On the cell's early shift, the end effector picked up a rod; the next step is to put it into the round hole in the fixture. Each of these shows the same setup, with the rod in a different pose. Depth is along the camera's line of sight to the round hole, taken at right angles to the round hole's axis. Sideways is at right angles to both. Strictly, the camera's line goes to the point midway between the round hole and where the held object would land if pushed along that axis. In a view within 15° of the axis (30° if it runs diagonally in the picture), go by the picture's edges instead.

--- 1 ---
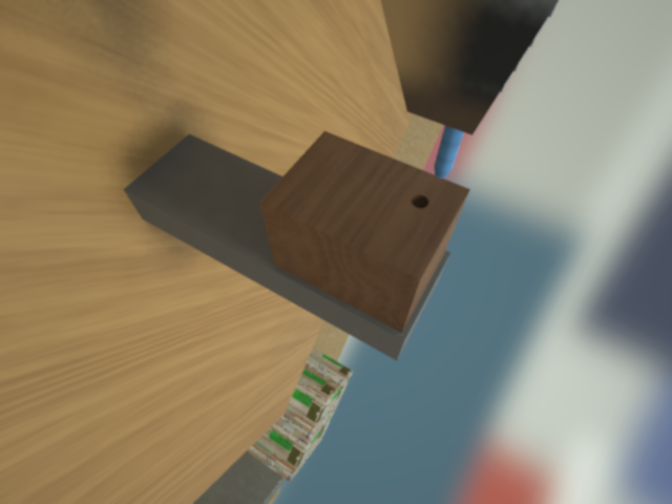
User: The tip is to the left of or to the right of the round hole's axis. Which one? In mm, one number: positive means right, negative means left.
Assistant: +3.1
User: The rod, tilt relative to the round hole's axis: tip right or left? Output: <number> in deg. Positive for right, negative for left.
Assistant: 0
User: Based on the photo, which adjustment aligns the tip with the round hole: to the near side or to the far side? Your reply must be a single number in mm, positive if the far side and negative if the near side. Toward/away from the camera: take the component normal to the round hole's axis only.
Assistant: +0.8
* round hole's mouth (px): (420, 201)
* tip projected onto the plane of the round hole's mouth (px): (431, 206)

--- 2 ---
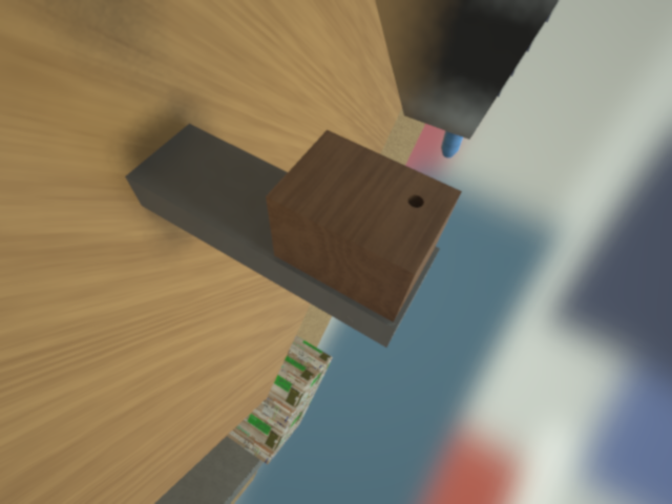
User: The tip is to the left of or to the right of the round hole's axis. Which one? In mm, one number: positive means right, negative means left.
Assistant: +3.5
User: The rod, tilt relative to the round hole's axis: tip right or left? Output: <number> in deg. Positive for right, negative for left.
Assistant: +3
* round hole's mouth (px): (415, 201)
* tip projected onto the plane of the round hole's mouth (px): (428, 202)

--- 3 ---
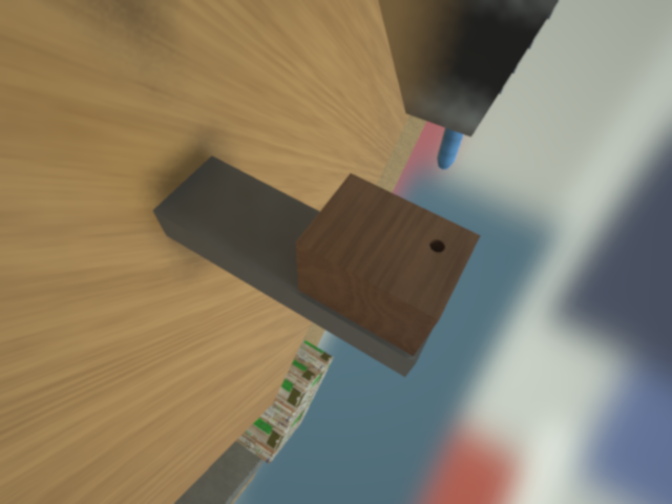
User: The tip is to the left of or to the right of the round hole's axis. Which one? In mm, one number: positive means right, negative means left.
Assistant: -7.1
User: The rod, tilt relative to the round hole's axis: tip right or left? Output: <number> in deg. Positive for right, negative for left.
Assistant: +3
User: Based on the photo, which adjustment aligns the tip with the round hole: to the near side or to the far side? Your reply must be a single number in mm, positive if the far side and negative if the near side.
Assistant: -0.7
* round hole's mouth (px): (437, 245)
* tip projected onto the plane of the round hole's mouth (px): (416, 234)

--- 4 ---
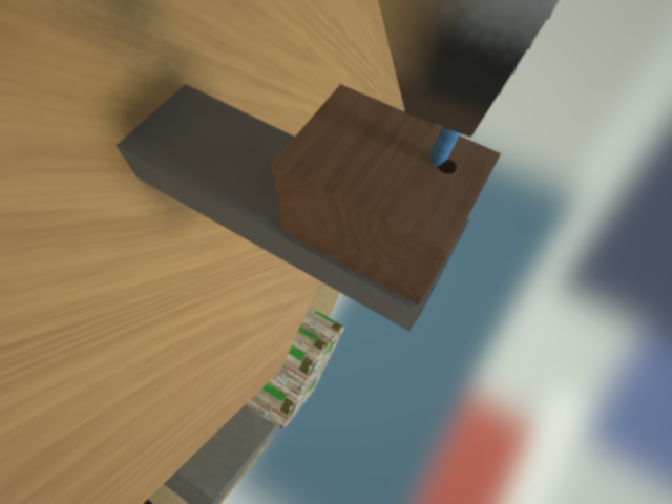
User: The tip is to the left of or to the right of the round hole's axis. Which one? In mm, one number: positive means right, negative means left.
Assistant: -2.9
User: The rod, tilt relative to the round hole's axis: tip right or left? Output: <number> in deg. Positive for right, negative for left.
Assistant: -4
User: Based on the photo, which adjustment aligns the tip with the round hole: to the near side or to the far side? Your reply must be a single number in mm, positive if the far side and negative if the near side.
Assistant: -0.4
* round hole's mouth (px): (447, 166)
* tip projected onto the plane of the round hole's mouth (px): (435, 161)

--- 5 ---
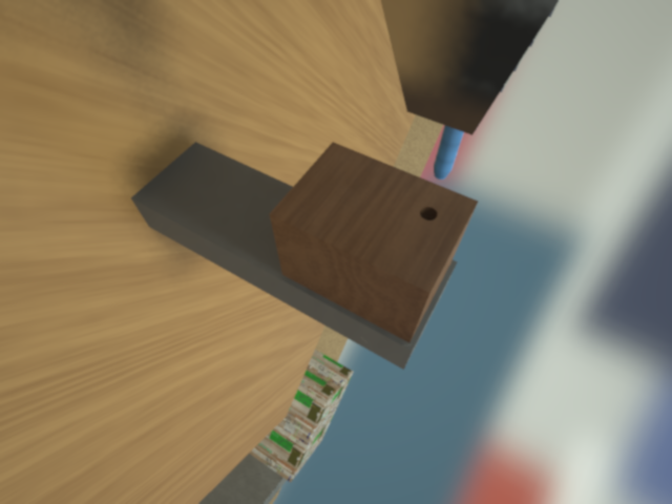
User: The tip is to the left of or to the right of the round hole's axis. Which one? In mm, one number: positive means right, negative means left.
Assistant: 0.0
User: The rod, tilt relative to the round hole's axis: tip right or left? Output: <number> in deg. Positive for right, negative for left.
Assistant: 0
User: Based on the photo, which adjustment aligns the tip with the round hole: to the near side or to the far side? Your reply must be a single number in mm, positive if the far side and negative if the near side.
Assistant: 0.0
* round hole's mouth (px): (428, 213)
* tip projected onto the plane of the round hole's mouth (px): (428, 213)

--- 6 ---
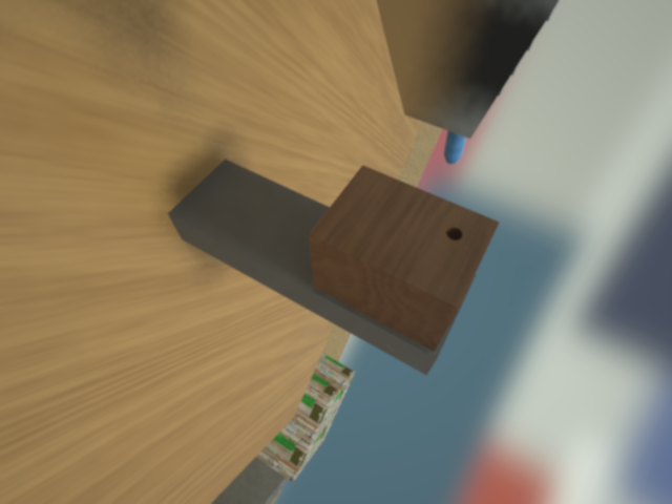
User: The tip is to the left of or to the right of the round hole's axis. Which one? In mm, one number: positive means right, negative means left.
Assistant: -7.2
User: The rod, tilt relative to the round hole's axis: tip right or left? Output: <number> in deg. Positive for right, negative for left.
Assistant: +3
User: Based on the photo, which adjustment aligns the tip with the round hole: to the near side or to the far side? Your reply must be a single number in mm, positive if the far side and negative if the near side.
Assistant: -0.5
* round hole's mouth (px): (454, 233)
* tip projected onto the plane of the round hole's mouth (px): (430, 224)

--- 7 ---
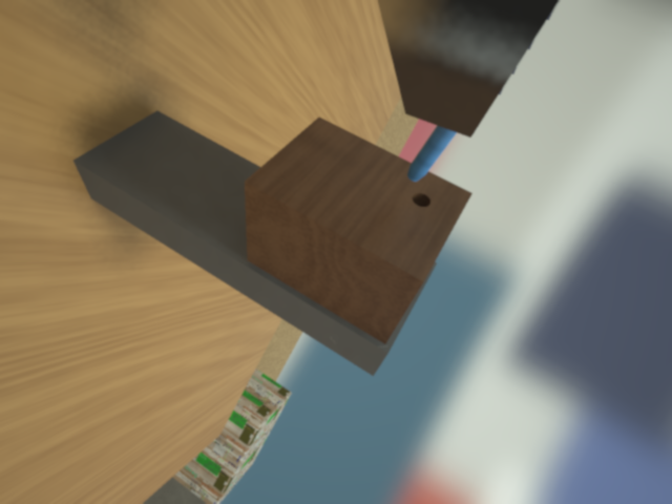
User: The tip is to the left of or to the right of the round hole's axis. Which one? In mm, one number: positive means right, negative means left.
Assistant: -4.0
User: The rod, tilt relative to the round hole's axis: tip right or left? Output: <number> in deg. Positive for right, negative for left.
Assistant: -11
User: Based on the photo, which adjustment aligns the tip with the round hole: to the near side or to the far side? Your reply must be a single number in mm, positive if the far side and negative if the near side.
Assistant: -0.2
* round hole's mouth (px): (421, 199)
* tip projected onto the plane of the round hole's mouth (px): (406, 193)

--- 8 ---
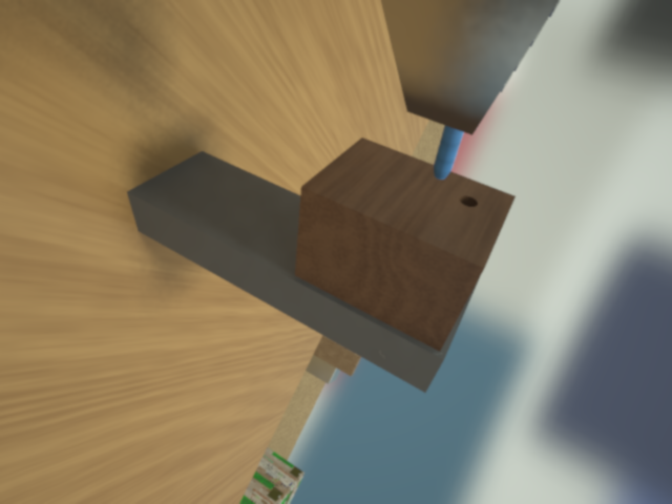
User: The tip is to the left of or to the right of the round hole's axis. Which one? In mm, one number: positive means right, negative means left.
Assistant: -8.5
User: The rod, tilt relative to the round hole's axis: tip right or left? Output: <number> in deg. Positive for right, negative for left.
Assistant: +1
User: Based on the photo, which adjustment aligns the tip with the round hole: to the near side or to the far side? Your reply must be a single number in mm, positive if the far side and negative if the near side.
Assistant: +5.0
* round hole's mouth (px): (468, 201)
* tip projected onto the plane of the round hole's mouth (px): (431, 200)
